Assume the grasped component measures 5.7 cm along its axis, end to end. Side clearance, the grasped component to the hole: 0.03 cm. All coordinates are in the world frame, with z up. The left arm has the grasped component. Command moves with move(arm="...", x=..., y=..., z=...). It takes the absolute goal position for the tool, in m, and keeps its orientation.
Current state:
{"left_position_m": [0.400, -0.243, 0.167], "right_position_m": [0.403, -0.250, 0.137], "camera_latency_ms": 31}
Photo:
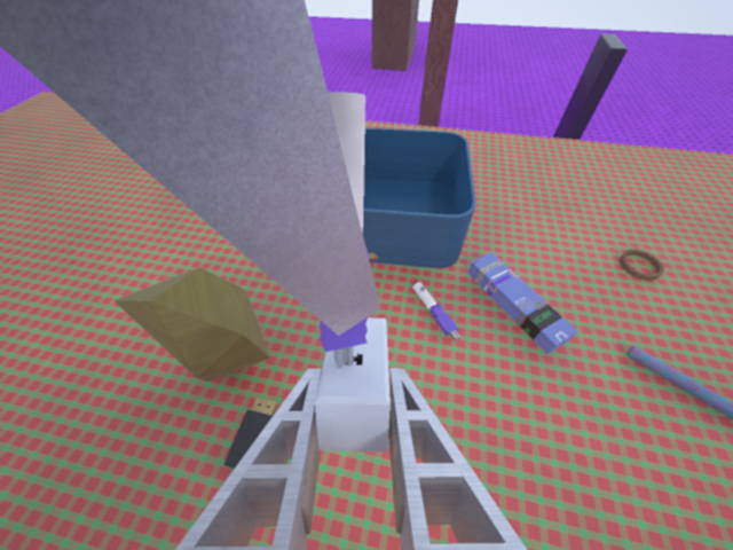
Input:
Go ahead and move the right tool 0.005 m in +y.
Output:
move(arm="right", x=0.403, y=-0.245, z=0.137)
